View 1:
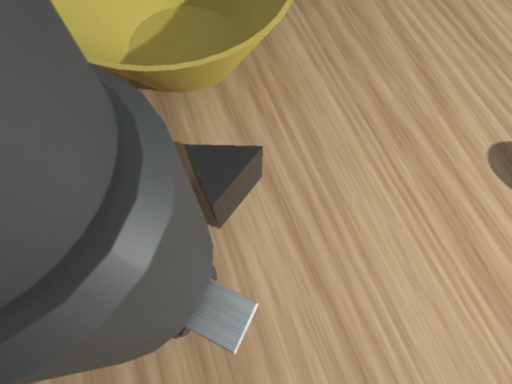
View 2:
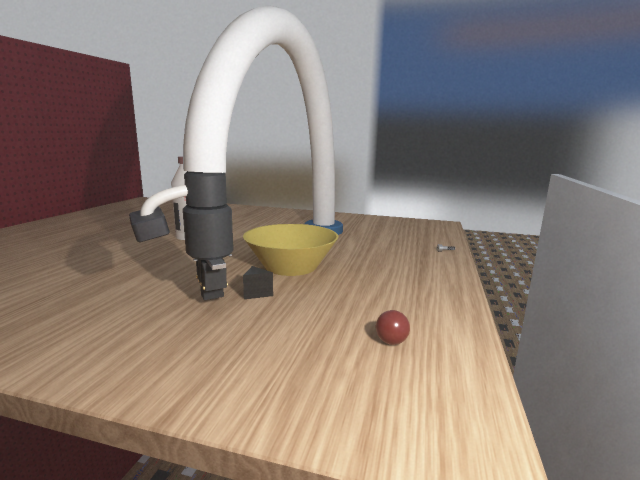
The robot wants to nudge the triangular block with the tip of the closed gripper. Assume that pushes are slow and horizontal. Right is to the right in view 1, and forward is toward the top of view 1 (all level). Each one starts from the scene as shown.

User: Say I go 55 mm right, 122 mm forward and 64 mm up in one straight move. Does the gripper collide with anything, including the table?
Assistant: Yes.

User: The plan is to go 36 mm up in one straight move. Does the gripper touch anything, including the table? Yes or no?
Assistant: No

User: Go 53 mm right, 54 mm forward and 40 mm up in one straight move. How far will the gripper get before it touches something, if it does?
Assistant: About 33 mm
